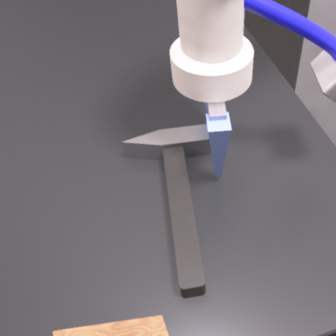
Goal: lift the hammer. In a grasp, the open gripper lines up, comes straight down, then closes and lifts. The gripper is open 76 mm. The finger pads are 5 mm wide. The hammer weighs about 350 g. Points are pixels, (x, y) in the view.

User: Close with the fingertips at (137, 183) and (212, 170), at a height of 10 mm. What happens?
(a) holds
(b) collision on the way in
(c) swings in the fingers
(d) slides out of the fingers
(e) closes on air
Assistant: a
